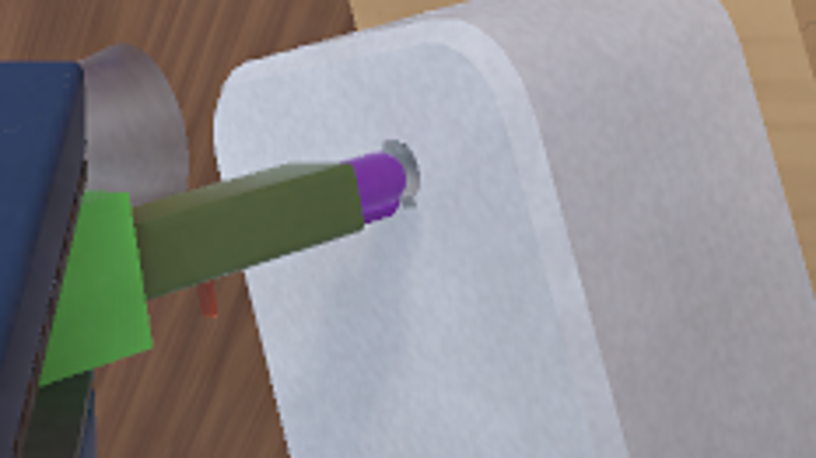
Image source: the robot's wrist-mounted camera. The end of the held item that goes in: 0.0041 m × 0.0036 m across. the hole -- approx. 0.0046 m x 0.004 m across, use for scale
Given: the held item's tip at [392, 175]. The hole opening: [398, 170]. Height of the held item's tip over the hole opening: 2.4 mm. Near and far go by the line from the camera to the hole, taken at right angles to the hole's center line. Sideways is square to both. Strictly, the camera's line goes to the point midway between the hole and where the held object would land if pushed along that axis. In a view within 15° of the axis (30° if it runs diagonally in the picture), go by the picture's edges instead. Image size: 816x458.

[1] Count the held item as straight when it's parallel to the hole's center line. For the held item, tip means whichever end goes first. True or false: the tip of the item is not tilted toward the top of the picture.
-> True
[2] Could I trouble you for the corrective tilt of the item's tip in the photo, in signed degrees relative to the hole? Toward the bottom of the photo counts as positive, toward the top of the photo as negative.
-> -2°
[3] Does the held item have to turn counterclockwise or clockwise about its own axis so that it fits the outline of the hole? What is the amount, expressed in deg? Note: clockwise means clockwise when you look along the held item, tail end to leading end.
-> 5 deg counterclockwise
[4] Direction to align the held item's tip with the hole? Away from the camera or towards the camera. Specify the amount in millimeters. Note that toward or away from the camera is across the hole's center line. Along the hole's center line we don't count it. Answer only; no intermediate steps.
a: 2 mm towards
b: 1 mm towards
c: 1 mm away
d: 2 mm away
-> d
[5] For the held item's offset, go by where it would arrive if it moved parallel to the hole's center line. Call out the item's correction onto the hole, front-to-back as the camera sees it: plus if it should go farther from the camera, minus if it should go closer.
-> +2 mm
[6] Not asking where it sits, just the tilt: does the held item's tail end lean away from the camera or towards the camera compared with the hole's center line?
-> towards
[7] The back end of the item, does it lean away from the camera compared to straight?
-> No
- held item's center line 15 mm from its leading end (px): [205, 232]
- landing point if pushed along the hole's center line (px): [420, 165]
